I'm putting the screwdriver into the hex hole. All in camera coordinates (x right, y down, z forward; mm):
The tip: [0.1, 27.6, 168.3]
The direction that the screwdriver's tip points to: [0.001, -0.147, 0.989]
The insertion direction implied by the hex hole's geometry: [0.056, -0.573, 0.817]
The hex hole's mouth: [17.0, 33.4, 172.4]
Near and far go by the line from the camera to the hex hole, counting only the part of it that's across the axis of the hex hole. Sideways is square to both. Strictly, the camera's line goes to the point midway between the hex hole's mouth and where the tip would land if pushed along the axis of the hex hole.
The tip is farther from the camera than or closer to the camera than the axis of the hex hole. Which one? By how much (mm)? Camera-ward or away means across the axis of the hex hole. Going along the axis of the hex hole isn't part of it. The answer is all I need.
7.3 mm closer

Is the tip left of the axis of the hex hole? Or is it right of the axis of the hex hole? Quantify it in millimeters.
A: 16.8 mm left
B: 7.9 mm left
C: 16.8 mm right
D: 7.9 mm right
A

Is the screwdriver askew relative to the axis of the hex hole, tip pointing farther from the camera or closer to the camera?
Farther

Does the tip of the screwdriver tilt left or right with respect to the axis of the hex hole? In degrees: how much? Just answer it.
3 degrees left
